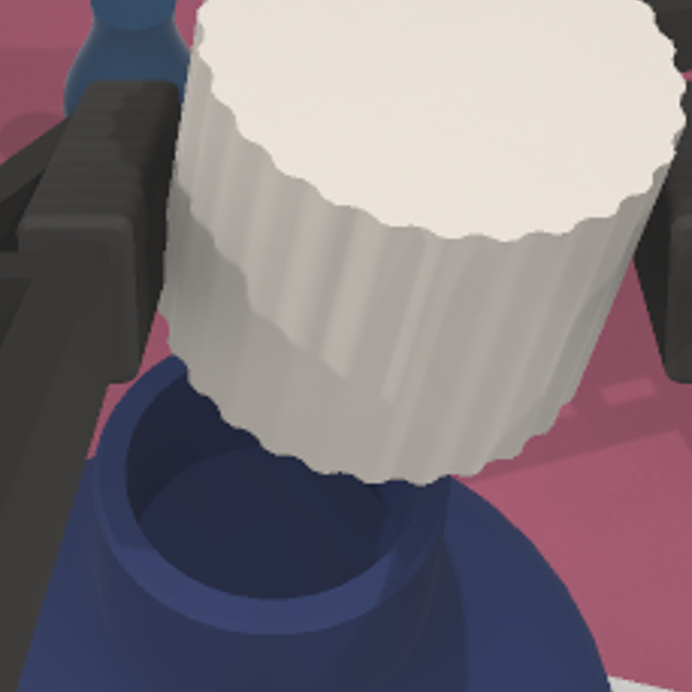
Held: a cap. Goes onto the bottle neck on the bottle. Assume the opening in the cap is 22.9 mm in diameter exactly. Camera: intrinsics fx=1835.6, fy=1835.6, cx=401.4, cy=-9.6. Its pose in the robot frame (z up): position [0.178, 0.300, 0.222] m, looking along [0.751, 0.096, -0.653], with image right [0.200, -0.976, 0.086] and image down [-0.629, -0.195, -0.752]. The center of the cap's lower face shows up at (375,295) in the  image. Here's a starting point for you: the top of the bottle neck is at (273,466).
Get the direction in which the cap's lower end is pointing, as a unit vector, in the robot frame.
[-0.01, 0.10, -0.99]
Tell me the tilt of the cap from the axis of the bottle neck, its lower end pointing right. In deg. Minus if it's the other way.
-6
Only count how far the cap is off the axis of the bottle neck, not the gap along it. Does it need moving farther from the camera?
No.
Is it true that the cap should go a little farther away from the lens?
No
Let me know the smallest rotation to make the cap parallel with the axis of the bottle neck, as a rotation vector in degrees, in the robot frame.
[-6, -1, 0]
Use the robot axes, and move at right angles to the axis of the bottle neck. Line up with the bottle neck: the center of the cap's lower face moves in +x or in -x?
-x
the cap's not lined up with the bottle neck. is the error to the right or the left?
to the right
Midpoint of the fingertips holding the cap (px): (401,149)
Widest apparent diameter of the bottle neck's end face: 344 px
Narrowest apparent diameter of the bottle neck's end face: 292 px
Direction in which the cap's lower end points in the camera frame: [-0.19, 0.74, 0.65]
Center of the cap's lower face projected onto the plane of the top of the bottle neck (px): (363,394)
